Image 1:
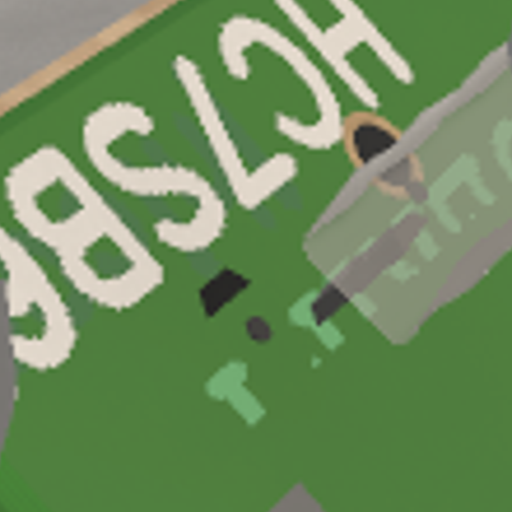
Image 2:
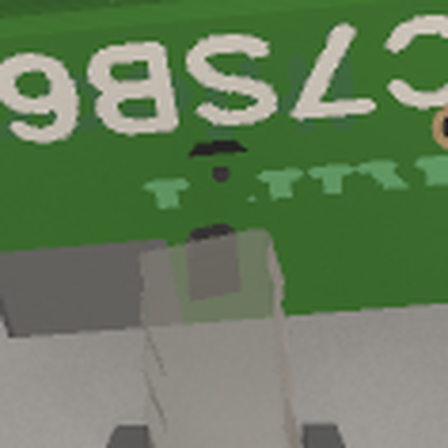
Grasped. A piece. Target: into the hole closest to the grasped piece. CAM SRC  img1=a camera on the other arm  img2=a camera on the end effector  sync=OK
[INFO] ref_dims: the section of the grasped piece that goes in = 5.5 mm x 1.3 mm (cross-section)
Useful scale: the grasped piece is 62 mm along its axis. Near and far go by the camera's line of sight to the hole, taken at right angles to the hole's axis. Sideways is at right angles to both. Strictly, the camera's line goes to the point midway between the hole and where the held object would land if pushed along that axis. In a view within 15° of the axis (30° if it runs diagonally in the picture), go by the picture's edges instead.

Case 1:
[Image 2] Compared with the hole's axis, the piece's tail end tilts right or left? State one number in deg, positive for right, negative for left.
3.0

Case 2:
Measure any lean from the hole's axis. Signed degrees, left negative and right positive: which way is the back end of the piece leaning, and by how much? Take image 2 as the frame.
+3.0°

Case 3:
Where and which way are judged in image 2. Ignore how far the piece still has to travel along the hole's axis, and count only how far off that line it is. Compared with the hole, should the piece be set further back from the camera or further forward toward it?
Further forward

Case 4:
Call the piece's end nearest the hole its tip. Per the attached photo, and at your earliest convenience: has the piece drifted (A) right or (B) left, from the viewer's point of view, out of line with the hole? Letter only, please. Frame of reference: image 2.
B

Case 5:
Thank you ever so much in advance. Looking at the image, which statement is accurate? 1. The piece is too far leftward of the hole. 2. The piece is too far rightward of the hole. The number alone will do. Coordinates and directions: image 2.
1

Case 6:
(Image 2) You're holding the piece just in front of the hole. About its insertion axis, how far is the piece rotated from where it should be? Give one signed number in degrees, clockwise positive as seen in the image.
-6.7°
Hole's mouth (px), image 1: (221, 289)
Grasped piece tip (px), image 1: (324, 302)
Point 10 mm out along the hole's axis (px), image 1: (310, 211)
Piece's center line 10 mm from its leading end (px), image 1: (420, 219)
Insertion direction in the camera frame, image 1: [-0.68, 0.57, 0.46]
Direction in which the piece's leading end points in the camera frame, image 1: [-0.69, 0.59, 0.41]
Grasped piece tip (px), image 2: (209, 230)
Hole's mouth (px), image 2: (216, 147)
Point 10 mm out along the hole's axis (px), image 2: (216, 215)
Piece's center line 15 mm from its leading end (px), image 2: (216, 337)
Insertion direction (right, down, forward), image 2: [-0.01, -0.75, 0.66]
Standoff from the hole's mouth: 7 mm
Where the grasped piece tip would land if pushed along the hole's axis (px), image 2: (209, 183)
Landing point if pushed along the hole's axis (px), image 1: (261, 355)
